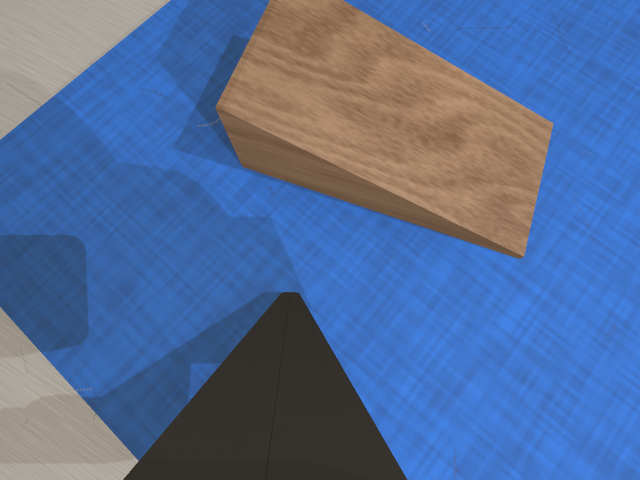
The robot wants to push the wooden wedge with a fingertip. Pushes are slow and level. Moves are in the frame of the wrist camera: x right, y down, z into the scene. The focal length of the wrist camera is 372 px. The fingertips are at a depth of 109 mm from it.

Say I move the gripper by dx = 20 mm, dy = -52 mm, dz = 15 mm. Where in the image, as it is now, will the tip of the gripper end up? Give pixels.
(355, 135)

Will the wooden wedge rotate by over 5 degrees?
No
